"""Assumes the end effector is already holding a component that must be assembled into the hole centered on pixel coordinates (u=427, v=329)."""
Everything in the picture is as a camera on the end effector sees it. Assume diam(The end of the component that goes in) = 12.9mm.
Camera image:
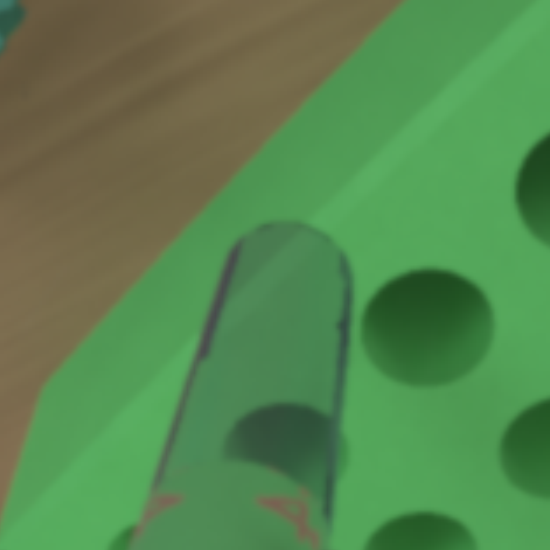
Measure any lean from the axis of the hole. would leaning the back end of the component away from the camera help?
yes
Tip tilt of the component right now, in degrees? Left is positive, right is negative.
-5.0°
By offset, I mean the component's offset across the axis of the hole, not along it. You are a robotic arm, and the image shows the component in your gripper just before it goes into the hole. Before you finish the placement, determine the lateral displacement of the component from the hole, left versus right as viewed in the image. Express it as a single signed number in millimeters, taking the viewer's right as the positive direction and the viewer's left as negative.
-13.6 mm
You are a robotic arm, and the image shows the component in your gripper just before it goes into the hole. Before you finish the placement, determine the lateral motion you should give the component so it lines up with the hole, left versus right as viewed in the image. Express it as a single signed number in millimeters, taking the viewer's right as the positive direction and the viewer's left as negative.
+13.6 mm
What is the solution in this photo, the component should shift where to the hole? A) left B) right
B
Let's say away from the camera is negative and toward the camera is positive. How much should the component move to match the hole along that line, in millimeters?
-13.0 mm
